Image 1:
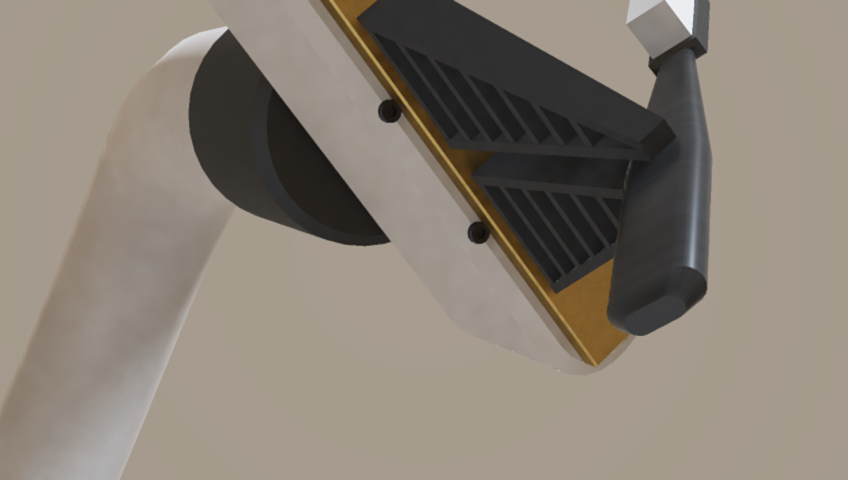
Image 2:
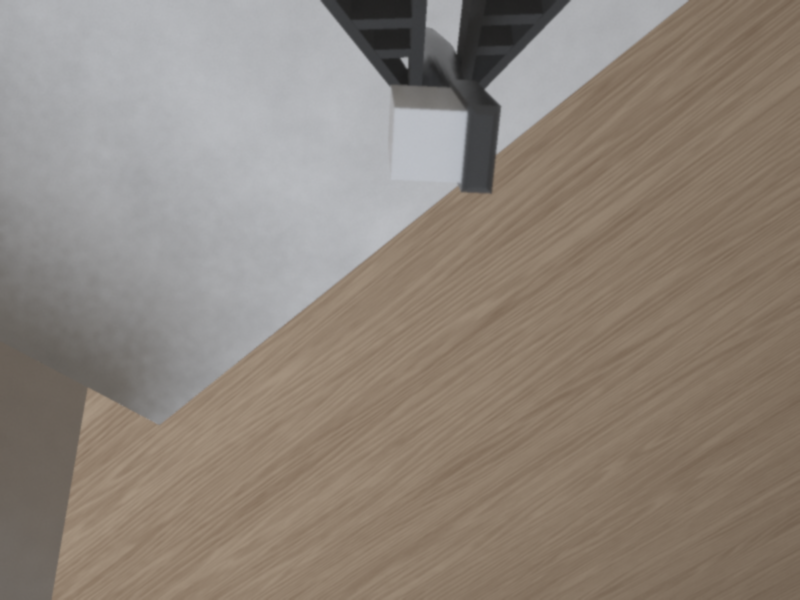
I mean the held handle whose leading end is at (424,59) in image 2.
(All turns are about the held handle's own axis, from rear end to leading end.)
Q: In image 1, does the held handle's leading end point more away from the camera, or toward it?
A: toward
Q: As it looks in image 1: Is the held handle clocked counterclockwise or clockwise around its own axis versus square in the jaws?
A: counterclockwise
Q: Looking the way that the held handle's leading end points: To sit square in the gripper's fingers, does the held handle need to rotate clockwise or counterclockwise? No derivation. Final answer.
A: counterclockwise
